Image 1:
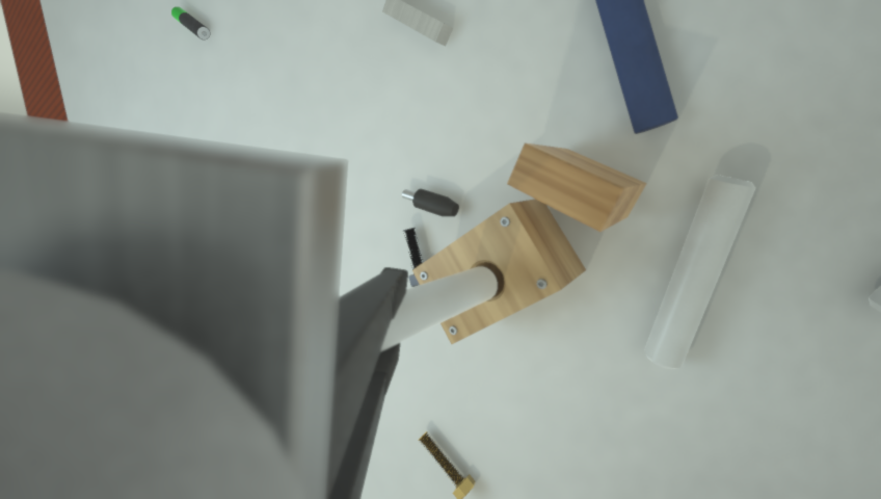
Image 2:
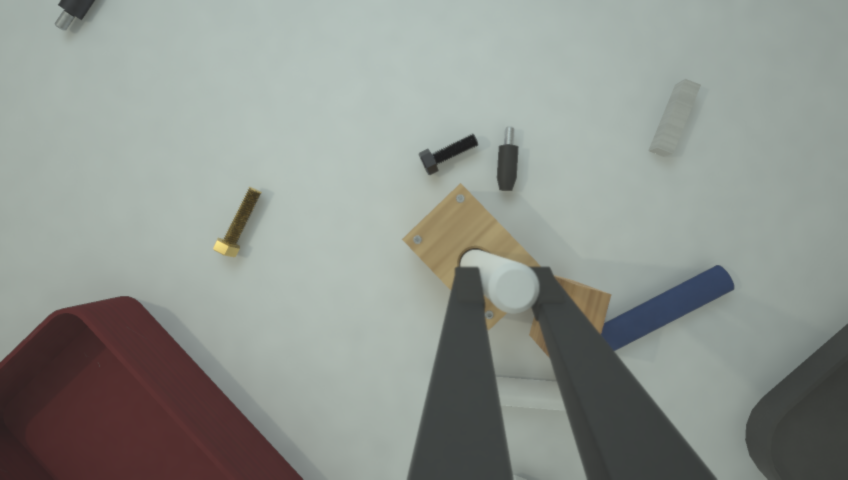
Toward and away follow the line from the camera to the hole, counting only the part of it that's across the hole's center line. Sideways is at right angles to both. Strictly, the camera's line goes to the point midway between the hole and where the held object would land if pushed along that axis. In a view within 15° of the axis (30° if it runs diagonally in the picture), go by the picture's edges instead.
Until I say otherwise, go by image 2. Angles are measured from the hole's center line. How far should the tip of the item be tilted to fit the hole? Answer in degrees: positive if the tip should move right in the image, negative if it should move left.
+2.8°
